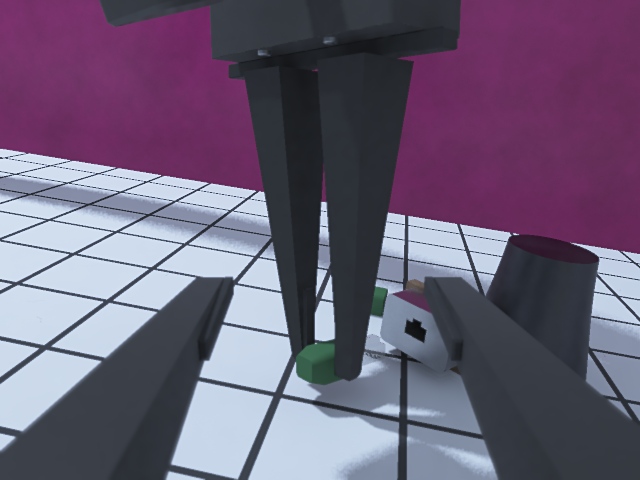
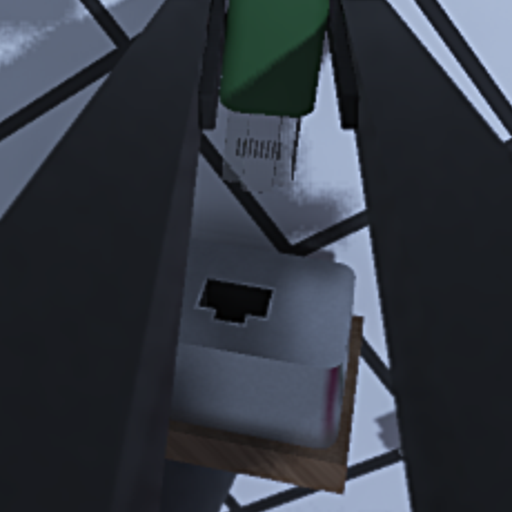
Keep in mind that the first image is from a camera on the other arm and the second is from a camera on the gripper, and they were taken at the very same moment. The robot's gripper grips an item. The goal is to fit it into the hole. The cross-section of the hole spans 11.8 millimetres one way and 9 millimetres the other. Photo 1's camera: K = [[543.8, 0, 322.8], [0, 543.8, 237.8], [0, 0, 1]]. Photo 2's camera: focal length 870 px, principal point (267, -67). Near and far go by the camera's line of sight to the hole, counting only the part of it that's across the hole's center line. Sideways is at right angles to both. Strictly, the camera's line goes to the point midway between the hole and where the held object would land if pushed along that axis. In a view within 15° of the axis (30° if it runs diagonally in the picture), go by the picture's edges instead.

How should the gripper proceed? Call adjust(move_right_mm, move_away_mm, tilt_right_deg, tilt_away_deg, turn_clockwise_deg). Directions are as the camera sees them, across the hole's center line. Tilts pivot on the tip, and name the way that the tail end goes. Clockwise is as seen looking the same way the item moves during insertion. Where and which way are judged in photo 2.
adjust(-2.8, -2.5, -4, 1, 11)
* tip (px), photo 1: (376, 347)
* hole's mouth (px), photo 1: (415, 331)
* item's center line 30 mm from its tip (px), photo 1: (323, 363)
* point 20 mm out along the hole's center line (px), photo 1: (387, 341)
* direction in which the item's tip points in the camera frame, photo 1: [0.77, -0.09, 0.63]
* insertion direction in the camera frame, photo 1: [0.73, -0.11, 0.67]
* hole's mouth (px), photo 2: (235, 298)
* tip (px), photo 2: (257, 172)
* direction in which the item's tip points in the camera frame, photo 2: [-0.10, 0.93, 0.35]
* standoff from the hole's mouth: 24.0 mm
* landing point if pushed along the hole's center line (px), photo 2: (252, 288)
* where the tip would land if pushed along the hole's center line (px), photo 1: (410, 334)
